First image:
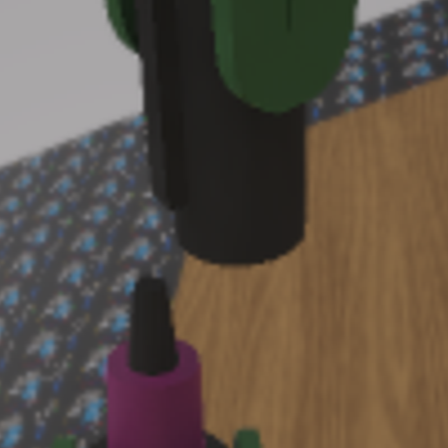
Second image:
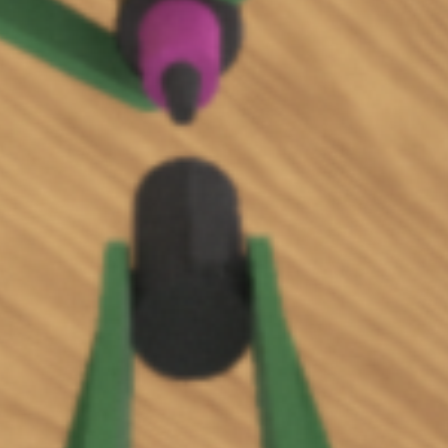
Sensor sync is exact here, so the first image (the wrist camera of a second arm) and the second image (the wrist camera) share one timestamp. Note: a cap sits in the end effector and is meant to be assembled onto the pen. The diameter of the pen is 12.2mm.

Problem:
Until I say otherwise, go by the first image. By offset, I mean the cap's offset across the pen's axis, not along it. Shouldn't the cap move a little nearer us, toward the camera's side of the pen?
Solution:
Yes
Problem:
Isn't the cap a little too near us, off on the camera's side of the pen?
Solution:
No
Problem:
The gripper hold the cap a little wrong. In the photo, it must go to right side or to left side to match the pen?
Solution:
Left side
